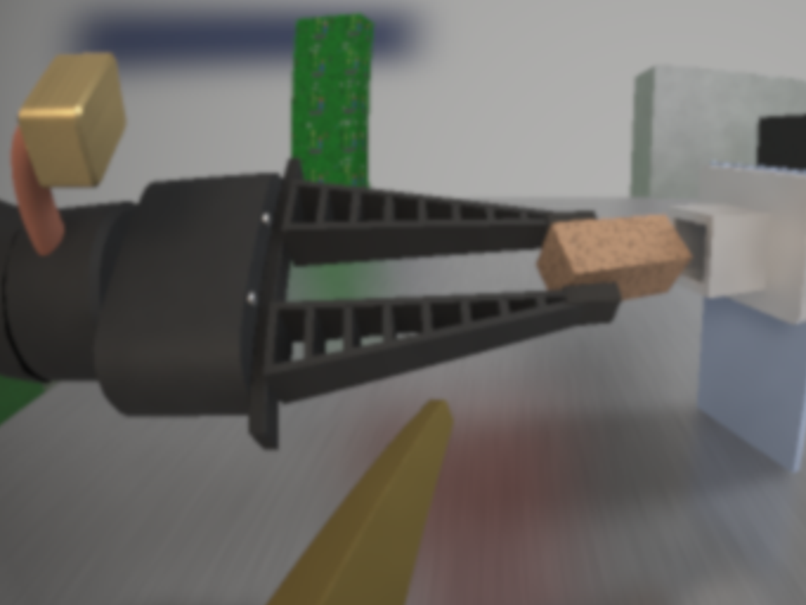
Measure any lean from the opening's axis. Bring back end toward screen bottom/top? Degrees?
Toward screen top, 2°
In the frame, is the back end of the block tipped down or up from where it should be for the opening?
down
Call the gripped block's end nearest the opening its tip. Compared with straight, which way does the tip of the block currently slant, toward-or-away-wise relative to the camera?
Away from the camera
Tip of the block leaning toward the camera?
No
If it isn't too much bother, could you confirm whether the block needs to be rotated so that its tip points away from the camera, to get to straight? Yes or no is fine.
No
